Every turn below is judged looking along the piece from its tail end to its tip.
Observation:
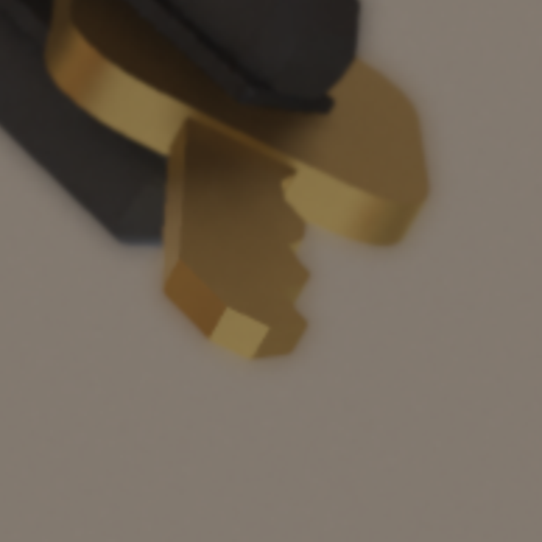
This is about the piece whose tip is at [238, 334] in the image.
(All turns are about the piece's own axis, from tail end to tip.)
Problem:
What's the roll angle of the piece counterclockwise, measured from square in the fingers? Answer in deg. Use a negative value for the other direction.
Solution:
-6
